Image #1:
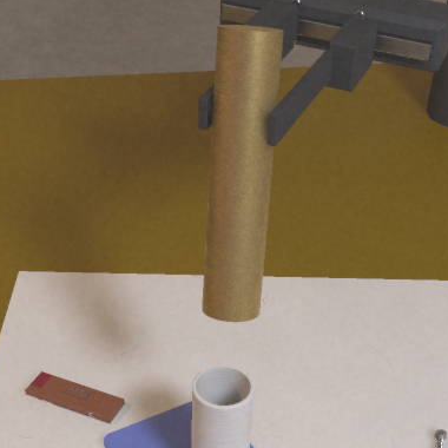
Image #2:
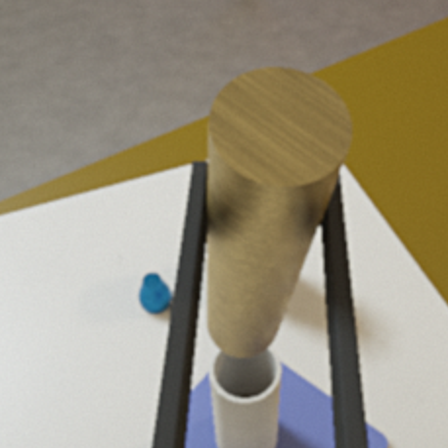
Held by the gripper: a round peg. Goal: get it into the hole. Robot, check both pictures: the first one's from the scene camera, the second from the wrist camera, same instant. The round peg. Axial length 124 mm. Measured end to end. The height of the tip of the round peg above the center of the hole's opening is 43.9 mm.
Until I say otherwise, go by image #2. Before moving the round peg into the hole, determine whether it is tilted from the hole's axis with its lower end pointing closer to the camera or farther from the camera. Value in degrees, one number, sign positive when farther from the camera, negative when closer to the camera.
+16

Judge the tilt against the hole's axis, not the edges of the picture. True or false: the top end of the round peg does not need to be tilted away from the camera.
False

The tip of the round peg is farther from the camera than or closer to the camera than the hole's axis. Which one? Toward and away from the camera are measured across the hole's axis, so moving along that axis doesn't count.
Closer

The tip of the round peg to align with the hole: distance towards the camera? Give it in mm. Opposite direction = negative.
-4.9

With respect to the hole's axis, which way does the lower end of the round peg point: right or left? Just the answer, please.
Left

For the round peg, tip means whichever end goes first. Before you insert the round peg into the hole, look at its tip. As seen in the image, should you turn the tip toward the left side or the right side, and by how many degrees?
The right side, 4 degrees

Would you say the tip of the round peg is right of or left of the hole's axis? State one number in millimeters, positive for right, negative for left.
-0.5

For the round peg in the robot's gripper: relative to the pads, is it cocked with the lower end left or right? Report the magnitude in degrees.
5° left
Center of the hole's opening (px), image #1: (223, 385)
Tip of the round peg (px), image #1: (230, 310)
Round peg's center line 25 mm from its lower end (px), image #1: (234, 259)
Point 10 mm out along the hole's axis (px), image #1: (224, 370)
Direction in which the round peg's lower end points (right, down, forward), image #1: [-0.08, 0.92, 0.39]
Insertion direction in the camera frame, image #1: [-0.07, 0.77, 0.63]
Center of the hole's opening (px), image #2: (245, 368)
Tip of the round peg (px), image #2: (243, 320)
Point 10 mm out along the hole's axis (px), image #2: (245, 355)
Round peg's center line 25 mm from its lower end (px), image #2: (247, 298)
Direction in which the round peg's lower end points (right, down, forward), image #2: [-0.07, 0.48, 0.87]
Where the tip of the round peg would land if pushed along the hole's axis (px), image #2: (244, 379)
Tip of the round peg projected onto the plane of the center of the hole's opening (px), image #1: (227, 379)
